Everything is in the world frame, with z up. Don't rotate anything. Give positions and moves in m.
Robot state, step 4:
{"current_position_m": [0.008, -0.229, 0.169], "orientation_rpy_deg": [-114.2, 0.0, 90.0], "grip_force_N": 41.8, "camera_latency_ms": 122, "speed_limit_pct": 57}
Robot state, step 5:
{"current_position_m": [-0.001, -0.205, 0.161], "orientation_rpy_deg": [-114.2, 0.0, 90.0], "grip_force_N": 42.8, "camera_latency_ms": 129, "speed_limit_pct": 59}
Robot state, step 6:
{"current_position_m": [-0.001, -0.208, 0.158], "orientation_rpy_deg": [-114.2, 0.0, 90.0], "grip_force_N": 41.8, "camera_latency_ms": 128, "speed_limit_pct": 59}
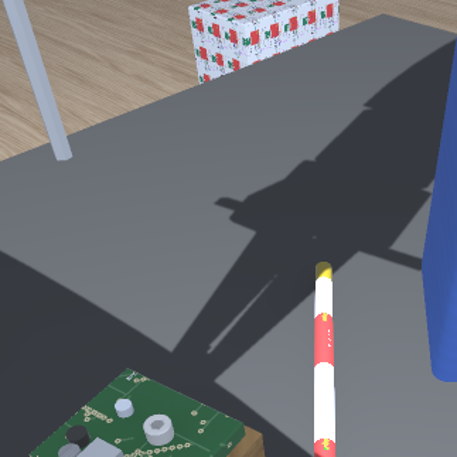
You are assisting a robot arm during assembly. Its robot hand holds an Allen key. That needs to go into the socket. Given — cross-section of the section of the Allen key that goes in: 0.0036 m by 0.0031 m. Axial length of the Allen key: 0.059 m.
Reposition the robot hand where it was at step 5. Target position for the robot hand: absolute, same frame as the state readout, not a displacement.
[-0.001, -0.205, 0.161]
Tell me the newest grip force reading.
41.8 N
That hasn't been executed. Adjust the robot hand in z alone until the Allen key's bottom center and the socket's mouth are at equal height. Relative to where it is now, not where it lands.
[0.000, 0.000, -0.084]
